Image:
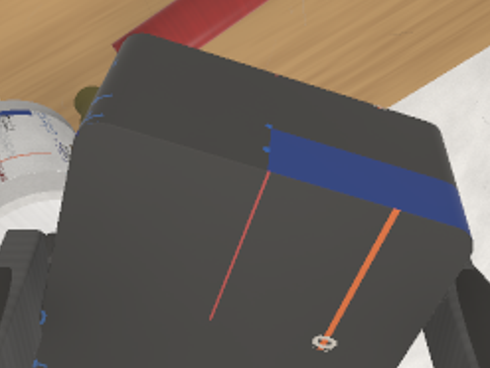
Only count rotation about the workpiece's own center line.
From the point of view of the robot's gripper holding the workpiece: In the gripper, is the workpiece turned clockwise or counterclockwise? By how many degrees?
Clockwise, 16°

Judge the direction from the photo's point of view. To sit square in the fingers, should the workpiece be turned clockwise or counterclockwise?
Counterclockwise

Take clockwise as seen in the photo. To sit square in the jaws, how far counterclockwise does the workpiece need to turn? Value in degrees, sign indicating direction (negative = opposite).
16
